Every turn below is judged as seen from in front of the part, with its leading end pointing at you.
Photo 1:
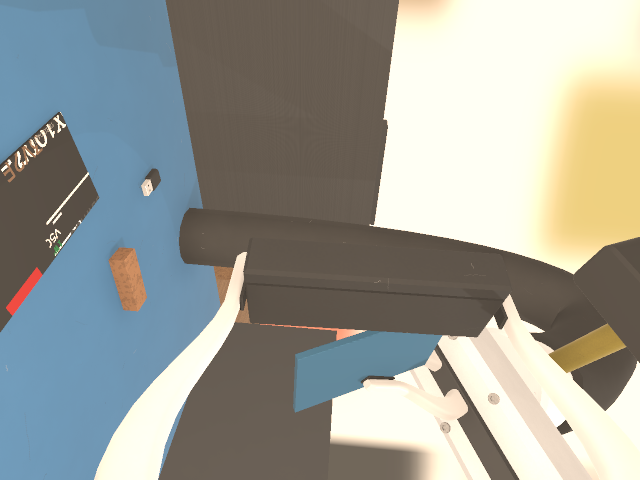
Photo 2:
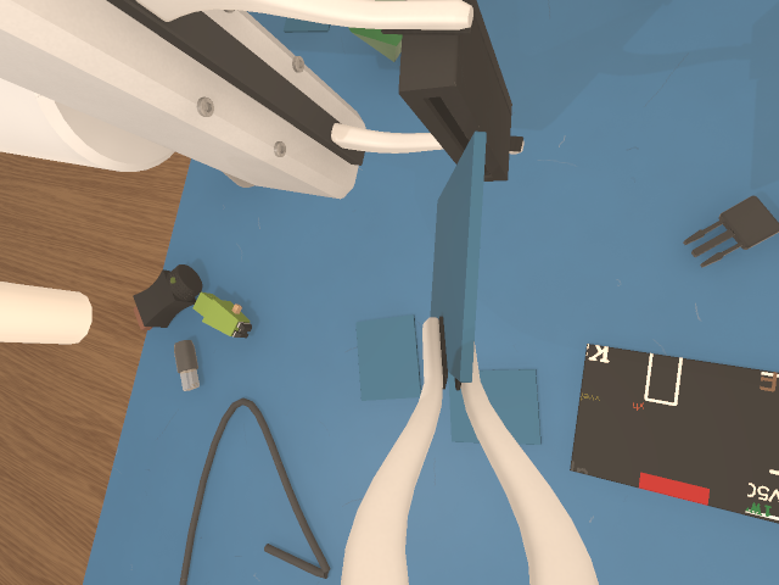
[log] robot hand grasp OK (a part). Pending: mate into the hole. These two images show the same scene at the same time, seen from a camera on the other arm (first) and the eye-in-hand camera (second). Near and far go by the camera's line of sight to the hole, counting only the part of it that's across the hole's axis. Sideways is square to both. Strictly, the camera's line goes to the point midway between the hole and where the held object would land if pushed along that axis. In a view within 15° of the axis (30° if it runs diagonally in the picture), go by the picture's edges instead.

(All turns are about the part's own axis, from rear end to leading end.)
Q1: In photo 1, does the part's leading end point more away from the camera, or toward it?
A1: toward
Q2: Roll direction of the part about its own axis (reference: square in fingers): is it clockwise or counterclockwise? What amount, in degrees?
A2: 0 degrees
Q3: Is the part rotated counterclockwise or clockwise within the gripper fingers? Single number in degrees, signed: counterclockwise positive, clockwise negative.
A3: 0
